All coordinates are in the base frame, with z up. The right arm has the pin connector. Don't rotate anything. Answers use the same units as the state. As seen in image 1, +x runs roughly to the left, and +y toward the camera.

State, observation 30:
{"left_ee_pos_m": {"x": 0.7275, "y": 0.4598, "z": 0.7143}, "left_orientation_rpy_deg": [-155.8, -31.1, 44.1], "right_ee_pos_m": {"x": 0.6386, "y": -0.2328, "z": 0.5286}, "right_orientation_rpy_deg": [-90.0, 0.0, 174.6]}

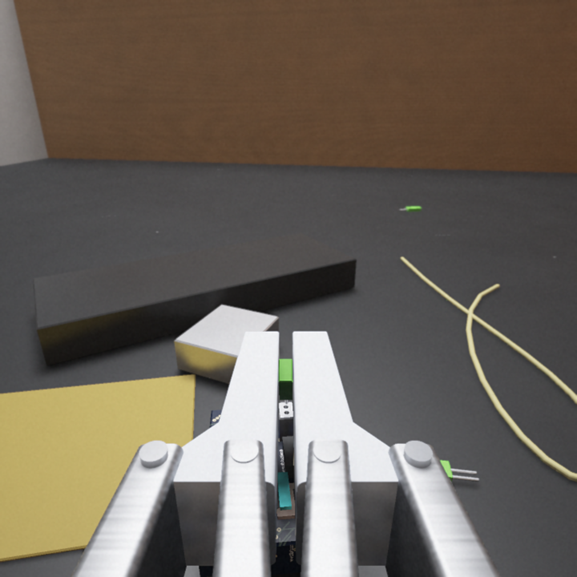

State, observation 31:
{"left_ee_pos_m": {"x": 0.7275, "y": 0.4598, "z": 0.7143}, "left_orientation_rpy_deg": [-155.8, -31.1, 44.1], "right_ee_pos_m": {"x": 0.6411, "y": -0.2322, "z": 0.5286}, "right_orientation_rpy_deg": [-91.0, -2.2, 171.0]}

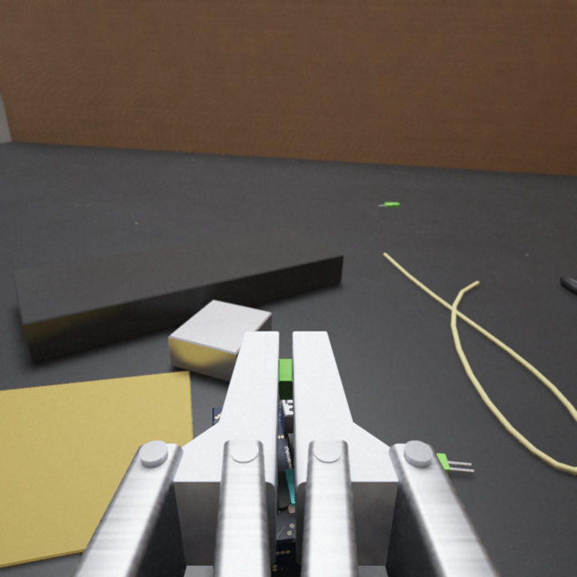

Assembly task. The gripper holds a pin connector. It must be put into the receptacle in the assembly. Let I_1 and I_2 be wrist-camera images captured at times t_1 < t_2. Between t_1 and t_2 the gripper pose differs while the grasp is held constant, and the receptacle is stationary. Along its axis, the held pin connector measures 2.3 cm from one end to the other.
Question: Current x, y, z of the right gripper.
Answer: {"x": 0.6411, "y": -0.2322, "z": 0.5286}
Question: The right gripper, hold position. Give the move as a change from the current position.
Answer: {"x": 0.0000, "y": 0.0000, "z": 0.0000}
